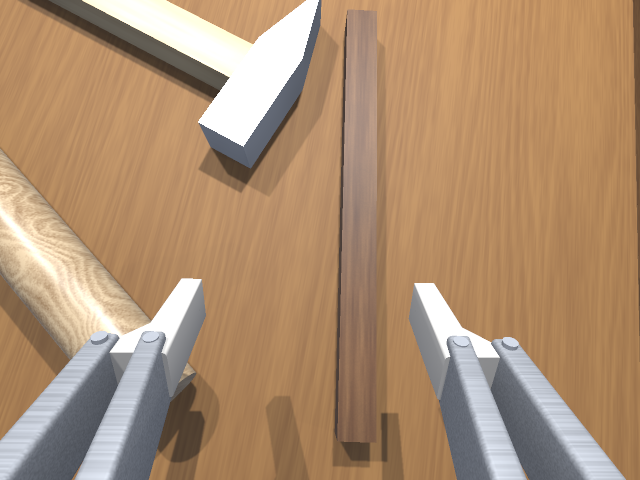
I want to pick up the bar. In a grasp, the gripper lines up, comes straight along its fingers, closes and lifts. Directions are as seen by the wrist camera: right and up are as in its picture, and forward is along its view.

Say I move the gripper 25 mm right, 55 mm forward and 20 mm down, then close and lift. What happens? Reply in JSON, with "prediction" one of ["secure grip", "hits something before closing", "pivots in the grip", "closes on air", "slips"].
{"prediction": "secure grip"}

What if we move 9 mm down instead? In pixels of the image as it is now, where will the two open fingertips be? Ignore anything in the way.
(204, 321) and (411, 325)

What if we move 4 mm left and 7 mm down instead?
(193, 314) and (399, 318)

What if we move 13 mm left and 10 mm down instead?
(170, 323) and (378, 326)

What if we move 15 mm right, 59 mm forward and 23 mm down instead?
(262, 324) and (413, 326)

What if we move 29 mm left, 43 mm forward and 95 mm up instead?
(172, 96) and (335, 101)

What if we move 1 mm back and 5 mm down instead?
(203, 310) and (411, 313)

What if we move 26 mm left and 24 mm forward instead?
(162, 290) and (343, 293)

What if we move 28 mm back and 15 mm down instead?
(179, 356) and (431, 360)
